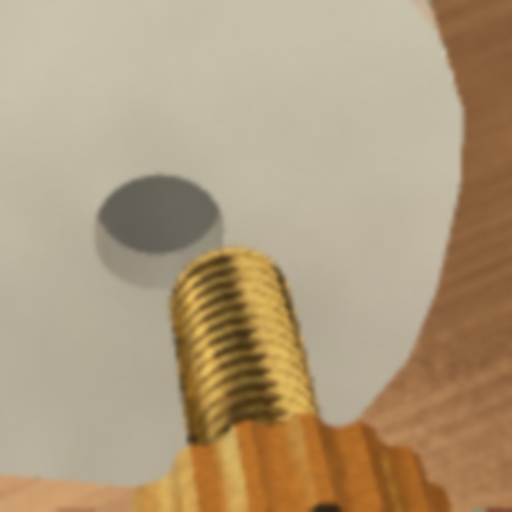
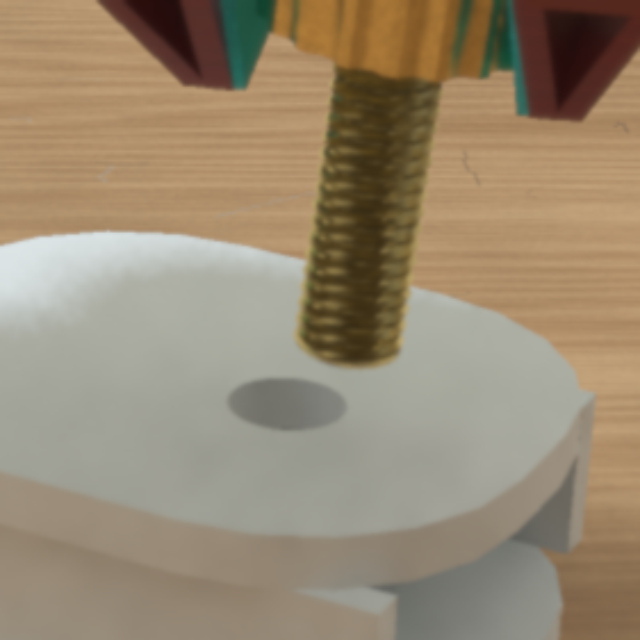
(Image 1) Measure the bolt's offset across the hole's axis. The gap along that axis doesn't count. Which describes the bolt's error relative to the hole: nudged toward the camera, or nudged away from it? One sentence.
It's nudged away from the camera.
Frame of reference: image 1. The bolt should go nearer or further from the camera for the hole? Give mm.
Nearer, 1.2 mm.
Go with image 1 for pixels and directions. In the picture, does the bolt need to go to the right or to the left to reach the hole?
It needs to go to the left.
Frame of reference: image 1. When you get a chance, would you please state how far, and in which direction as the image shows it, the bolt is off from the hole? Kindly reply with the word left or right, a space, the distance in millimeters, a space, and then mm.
right 4.5 mm
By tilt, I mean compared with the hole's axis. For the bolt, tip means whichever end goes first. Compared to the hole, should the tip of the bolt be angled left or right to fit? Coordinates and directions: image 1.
Right.
